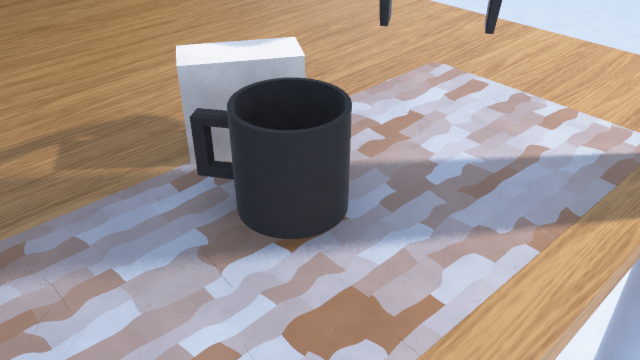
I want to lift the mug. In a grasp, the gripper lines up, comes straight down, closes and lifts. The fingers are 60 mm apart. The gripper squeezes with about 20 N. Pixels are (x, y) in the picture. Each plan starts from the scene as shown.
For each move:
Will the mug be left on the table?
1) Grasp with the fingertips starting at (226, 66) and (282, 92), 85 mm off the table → Yes.
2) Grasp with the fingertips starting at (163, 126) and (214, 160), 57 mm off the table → Yes.
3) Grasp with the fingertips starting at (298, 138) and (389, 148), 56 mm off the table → No.
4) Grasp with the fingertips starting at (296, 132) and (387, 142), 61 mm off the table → No.
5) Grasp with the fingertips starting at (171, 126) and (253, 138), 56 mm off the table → No.
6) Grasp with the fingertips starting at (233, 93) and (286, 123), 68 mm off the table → No.
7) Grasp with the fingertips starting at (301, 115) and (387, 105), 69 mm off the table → No.
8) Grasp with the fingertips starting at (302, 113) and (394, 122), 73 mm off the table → No.
